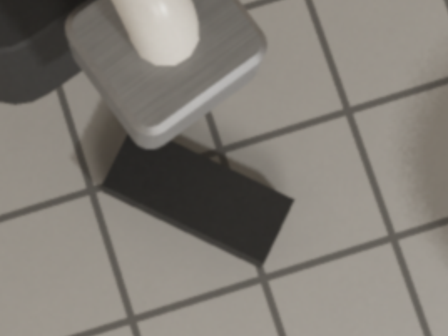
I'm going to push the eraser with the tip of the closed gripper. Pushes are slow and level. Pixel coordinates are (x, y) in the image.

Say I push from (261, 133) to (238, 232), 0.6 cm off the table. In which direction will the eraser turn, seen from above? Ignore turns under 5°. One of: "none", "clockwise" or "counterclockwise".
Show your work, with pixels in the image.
In the image, it goes mostly down.
The center of mass is at (197, 195).
The push's line passes right of the center of mass.
Pushing down, right of the center of mass, turns it clockwise.
Answer: clockwise
